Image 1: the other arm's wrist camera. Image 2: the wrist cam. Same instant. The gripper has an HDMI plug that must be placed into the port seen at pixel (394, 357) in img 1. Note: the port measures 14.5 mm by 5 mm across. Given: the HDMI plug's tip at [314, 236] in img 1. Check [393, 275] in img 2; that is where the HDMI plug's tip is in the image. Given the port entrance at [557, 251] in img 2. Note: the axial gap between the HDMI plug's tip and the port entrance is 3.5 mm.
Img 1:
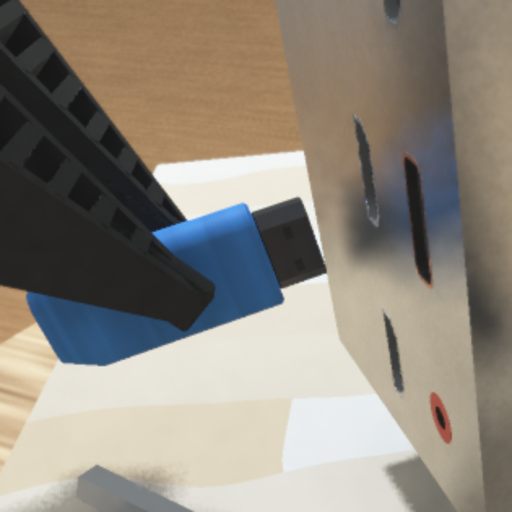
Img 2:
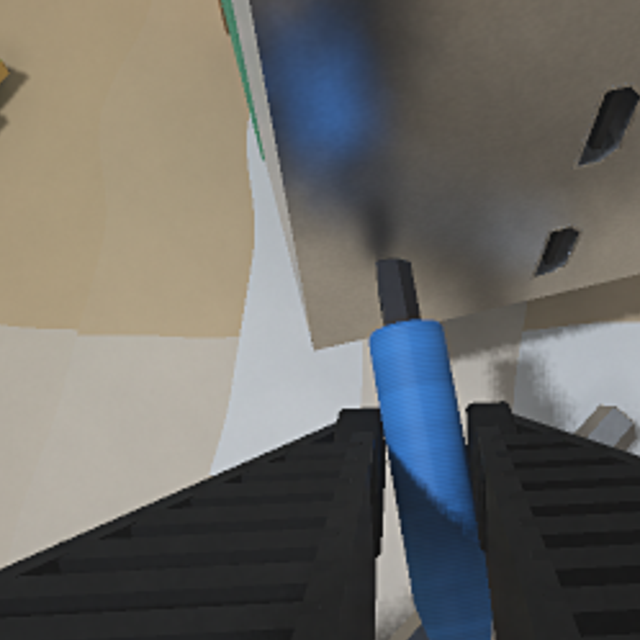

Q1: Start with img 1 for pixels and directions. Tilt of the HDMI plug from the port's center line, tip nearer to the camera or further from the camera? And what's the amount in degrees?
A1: 8° nearer

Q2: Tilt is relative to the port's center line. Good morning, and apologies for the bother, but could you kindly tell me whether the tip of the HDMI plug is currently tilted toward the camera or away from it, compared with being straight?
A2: Toward

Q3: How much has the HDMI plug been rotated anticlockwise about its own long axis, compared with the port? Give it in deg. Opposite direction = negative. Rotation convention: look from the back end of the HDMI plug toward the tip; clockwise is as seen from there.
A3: 3

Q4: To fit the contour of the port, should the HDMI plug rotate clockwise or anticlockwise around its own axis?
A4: Clockwise

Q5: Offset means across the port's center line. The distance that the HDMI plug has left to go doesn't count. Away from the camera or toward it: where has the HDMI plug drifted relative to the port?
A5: Away from it

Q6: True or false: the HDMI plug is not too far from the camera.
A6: False
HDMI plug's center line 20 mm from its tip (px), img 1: [206, 273]
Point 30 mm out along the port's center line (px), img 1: [215, 409]
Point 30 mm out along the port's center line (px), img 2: [625, 432]
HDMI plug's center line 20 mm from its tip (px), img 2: [419, 420]
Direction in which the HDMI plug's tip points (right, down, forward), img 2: [-0.19, -0.96, 0.20]
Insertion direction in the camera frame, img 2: [-0.28, -0.90, 0.32]
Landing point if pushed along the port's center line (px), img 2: [386, 253]
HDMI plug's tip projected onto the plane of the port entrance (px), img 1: [333, 232]
